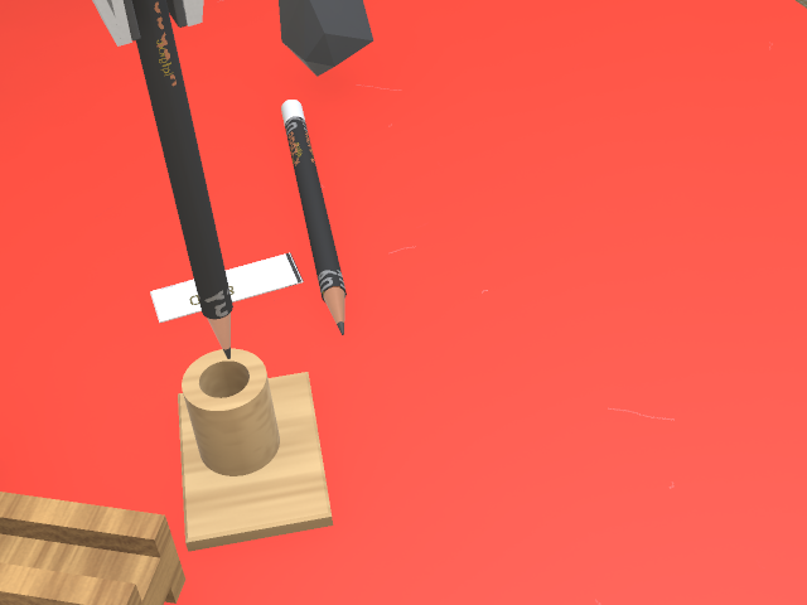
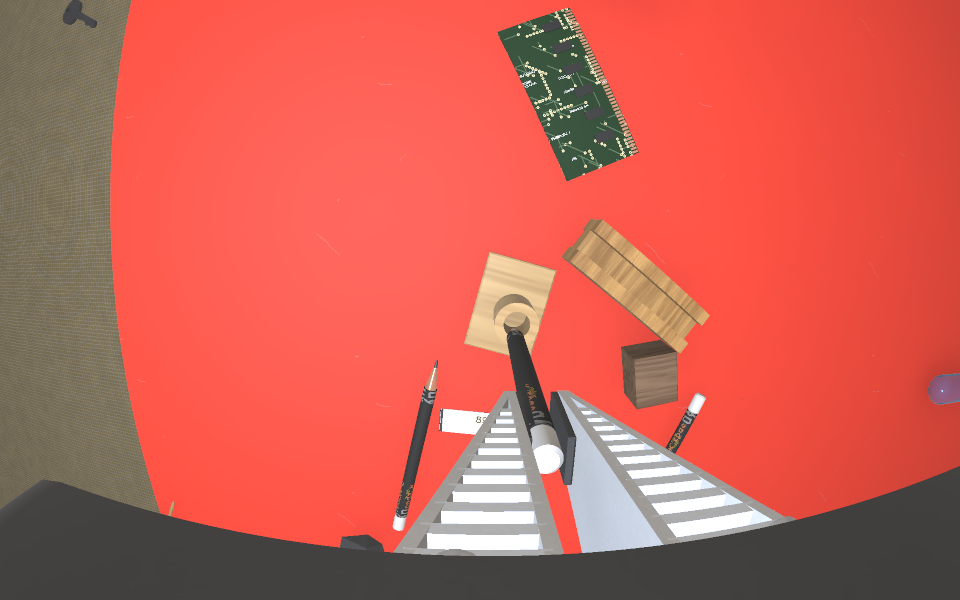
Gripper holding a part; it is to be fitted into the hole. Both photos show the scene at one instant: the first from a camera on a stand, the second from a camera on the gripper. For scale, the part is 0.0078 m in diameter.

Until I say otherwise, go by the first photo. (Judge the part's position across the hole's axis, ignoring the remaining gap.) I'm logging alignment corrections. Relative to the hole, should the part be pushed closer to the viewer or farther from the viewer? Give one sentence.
It should be pushed closer to the viewer.
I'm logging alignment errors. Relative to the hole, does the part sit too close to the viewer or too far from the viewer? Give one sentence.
It sits too far from the viewer.
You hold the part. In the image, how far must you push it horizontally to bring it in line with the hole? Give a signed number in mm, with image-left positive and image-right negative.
+2.4 mm
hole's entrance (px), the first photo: (224, 379)
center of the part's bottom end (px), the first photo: (228, 358)
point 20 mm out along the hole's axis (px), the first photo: (211, 323)
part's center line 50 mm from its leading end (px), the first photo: (193, 205)
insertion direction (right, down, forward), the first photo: [0.07, 0.73, 0.68]
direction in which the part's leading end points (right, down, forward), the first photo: [0.07, 0.73, 0.68]
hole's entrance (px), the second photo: (516, 324)
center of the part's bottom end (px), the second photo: (512, 328)
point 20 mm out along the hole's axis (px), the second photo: (520, 335)
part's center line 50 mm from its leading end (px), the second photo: (521, 360)
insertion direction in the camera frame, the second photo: [0.01, -0.18, 0.98]
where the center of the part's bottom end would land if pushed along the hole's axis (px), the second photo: (511, 325)
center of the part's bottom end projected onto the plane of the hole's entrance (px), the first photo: (232, 374)
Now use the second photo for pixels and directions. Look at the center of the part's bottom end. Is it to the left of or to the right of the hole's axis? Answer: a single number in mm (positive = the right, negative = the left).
-2.5
